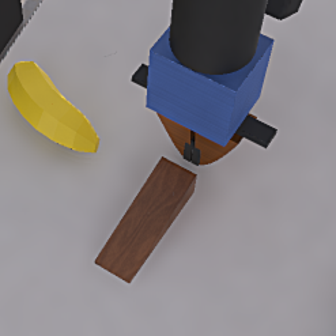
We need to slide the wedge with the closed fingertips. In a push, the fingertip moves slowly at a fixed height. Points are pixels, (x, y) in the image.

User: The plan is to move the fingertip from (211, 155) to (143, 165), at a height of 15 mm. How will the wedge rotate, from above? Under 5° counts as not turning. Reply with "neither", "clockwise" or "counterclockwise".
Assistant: counterclockwise
